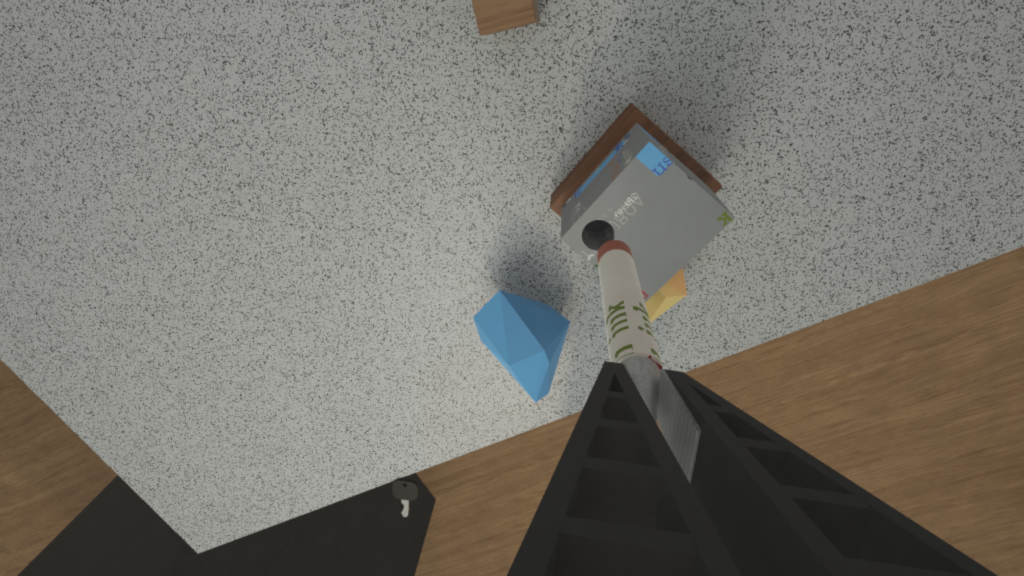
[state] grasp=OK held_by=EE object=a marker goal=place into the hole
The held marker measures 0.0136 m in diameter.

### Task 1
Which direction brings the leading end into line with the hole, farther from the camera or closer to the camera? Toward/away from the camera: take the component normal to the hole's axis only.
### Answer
Farther

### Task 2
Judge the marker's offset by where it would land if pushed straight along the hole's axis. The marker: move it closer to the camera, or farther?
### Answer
Farther

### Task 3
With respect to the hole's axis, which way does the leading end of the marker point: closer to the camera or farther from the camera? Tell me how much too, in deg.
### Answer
0 deg

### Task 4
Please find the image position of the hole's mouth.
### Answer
[598, 235]

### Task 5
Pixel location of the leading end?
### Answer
[614, 254]

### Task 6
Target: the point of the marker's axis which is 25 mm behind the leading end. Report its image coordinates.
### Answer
[619, 280]

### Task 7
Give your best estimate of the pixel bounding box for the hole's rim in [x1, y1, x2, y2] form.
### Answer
[581, 219, 614, 250]

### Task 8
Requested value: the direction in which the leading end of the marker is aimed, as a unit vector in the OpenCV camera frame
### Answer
[0.09, -0.43, 0.90]

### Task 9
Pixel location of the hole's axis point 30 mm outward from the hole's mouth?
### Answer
[601, 257]

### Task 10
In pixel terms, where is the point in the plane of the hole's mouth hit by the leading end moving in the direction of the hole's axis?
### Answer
[604, 206]

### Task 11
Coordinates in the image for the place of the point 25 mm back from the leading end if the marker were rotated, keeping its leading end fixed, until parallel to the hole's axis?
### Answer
[619, 280]
